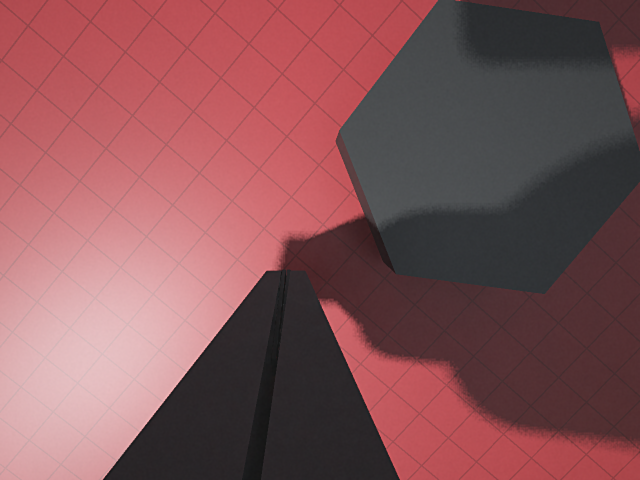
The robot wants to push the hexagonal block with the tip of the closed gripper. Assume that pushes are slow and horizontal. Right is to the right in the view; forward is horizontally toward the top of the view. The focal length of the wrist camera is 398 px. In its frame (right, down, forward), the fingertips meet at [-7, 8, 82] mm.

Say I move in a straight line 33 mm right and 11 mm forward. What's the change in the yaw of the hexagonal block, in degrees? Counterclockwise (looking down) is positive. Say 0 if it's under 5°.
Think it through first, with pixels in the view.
The push goes from [286, 277] to [451, 224].
In the view, it goes mostly right.
The center of mass is at [478, 156].
The push's line passes below the center of mass.
Pushing right, below the center of mass, turns it counterclockwise.
Answer: 19
